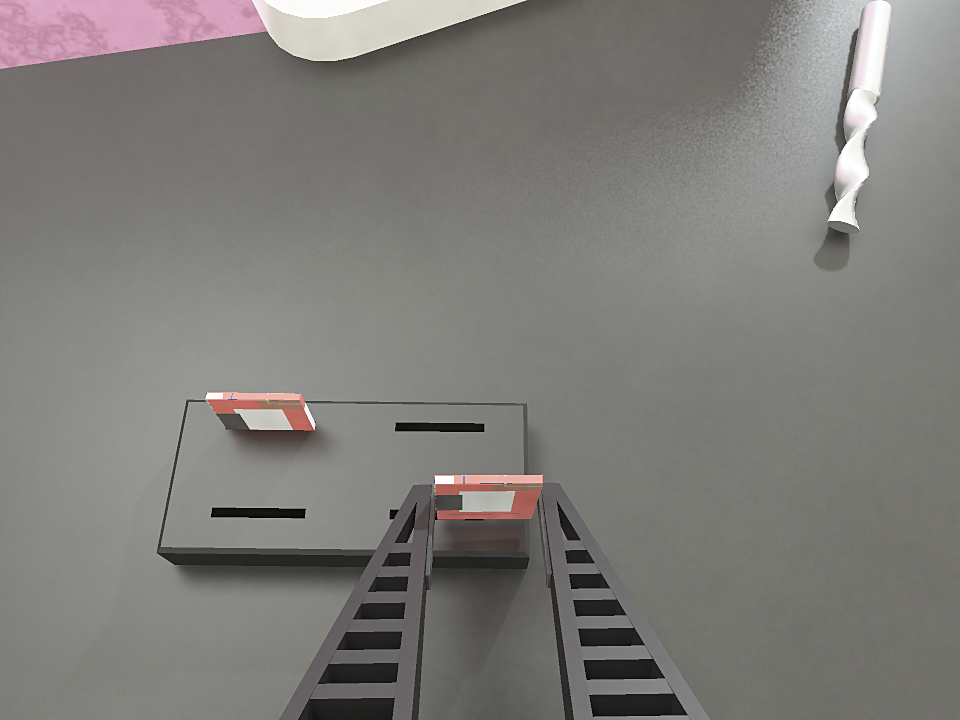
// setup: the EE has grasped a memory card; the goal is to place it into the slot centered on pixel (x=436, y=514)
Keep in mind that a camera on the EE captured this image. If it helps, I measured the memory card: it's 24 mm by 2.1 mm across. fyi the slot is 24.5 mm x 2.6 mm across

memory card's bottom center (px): (484, 515)
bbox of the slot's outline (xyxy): [389, 509, 483, 520]
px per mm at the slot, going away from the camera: 3.8
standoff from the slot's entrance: 0.0034 m
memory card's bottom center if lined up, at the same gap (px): (436, 511)
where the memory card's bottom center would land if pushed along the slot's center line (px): (484, 518)
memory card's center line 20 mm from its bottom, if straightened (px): (484, 491)
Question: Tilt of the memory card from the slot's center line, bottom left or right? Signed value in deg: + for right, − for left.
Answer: -1
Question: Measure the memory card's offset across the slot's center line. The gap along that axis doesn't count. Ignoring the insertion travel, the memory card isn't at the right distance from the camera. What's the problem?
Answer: It's too close to the camera.
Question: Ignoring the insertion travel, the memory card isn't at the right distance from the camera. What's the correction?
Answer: Move it farther from the camera.
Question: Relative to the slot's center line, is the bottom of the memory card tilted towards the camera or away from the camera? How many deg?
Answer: 2° away
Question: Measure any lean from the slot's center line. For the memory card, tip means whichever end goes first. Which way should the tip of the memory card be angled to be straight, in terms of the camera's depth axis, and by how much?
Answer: Toward the camera, 2°
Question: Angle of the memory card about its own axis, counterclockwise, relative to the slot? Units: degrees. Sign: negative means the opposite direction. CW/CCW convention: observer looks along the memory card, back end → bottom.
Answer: +1
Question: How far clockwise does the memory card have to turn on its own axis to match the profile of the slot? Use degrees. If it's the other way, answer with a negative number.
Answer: +1
